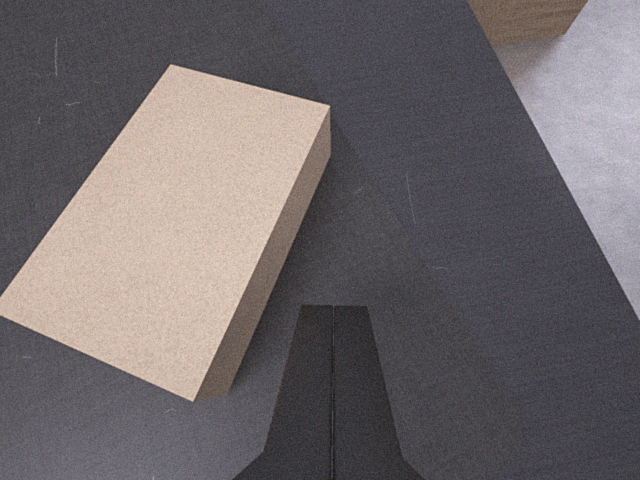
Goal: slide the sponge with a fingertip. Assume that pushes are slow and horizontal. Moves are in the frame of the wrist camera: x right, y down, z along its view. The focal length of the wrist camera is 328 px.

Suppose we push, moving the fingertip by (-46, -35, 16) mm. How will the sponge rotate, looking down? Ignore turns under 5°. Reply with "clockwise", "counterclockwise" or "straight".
straight

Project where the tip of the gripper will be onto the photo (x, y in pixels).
(204, 223)
